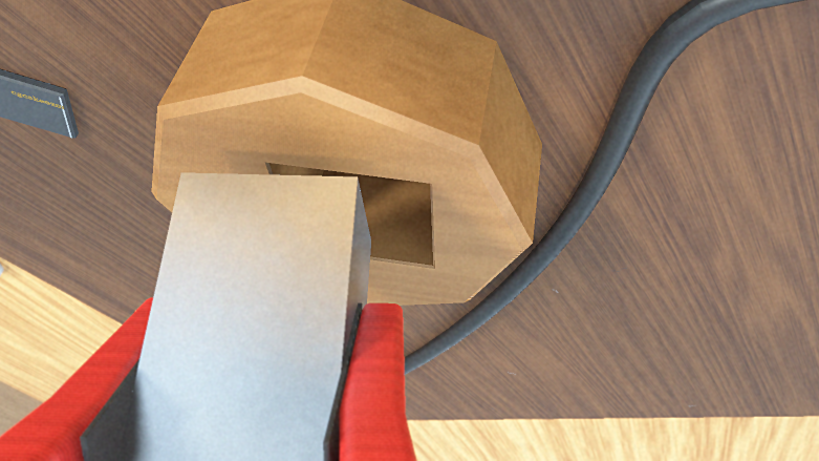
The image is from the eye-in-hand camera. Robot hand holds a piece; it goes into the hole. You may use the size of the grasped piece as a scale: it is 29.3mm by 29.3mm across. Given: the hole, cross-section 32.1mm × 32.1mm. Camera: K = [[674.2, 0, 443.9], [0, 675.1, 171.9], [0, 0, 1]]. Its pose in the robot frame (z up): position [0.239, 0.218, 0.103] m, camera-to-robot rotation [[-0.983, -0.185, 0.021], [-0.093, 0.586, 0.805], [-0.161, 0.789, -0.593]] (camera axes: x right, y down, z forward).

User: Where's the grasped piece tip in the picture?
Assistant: (286, 210)

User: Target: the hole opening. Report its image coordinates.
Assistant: (356, 219)

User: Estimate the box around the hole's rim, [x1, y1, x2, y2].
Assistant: [267, 164, 432, 267]

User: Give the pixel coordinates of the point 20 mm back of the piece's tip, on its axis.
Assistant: (271, 317)

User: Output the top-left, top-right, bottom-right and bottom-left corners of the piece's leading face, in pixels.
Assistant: (181, 172), (357, 177), (371, 241), (228, 237)

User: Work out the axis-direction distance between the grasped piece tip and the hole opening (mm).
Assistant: 9.8

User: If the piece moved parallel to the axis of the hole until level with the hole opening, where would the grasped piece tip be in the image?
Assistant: (301, 169)

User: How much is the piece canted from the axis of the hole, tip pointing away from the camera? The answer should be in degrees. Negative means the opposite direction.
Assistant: -7

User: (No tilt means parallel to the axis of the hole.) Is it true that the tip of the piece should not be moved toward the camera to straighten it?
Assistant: Yes

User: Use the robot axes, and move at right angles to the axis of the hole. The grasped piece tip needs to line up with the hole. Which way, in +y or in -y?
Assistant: +y

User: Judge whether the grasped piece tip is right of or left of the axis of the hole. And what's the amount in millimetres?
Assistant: 13.7 mm left

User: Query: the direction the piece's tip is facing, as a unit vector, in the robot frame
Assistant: [0.16, -0.16, -0.98]

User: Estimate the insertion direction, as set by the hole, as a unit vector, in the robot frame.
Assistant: [0.00, 0.00, -1.00]

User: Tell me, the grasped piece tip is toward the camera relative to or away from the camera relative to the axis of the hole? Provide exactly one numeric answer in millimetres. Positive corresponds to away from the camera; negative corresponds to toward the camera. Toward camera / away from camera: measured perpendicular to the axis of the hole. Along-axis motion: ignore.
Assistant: -12.2

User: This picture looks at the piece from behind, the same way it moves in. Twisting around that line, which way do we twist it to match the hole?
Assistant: Counterclockwise.

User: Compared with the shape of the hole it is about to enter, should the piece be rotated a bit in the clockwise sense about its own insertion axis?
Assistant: No

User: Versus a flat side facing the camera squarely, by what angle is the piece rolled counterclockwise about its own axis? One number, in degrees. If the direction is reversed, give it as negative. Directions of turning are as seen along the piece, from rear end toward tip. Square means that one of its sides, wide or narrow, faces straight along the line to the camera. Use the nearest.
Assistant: 14
